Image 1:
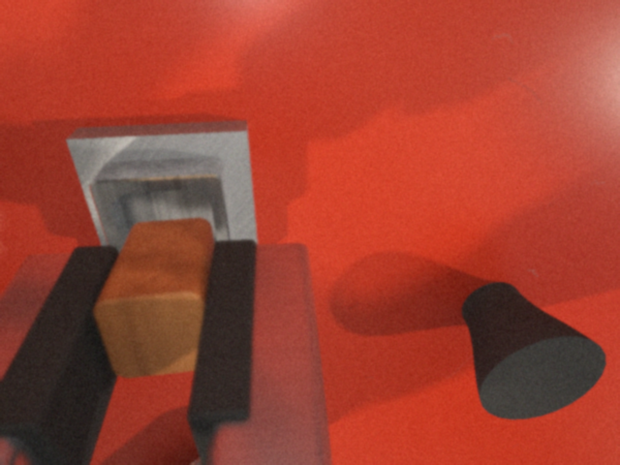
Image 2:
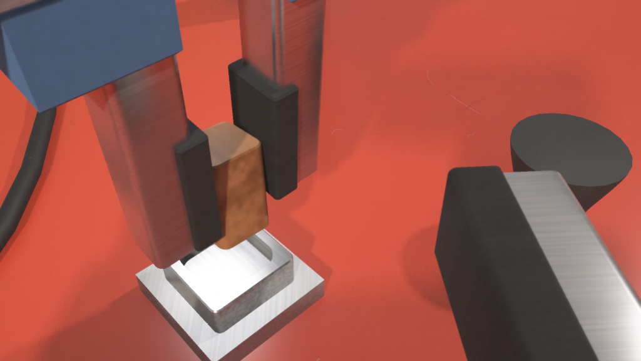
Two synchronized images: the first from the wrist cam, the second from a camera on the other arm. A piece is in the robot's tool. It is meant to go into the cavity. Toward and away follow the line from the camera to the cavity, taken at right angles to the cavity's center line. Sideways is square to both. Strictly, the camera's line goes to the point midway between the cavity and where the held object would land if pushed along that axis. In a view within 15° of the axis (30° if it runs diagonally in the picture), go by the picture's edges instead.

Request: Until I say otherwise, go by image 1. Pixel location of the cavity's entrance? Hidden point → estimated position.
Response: (167, 233)

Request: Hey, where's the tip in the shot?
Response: (176, 253)

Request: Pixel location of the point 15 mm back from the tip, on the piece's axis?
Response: (166, 297)

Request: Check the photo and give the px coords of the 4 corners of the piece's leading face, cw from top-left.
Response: (131, 223), (208, 217), (217, 279), (146, 286)

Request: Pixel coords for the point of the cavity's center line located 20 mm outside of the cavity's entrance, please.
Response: (148, 294)

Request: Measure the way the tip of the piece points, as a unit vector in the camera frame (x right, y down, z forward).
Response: [-0.14, -0.48, 0.87]

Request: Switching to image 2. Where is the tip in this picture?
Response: (231, 224)

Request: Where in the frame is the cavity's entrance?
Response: (226, 254)

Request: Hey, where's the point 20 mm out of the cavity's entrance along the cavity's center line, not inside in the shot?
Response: (217, 200)

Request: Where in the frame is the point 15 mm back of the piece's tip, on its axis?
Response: (224, 178)

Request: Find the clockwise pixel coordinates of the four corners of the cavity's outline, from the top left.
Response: (171, 253), (233, 215), (280, 256), (217, 300)

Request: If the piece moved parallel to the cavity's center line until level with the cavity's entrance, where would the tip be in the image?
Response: (234, 246)

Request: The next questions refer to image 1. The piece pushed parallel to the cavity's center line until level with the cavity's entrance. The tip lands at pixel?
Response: (182, 229)

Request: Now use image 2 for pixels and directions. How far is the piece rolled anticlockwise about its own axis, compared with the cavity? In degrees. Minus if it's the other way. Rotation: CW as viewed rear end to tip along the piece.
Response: 0.0

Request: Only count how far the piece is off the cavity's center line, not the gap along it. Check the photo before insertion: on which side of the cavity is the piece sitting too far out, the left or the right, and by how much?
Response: The right, 3 mm

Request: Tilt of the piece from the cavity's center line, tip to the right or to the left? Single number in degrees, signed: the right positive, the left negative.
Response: 0.5

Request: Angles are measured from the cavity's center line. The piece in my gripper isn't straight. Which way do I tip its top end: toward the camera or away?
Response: Toward the camera.

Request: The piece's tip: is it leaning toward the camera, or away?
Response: toward
